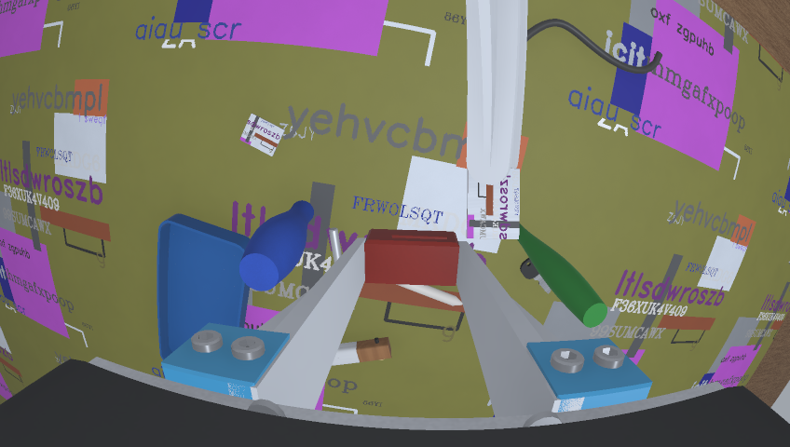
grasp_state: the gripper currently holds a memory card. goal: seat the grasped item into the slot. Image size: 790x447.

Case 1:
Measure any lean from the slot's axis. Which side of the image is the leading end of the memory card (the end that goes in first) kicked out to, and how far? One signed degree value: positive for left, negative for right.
-3°
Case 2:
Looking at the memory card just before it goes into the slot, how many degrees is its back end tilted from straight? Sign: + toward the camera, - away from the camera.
-19°
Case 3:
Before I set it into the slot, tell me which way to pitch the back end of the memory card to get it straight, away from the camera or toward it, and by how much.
Toward the camera by 19°
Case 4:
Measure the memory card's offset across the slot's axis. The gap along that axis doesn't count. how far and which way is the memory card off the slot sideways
32.6 mm right
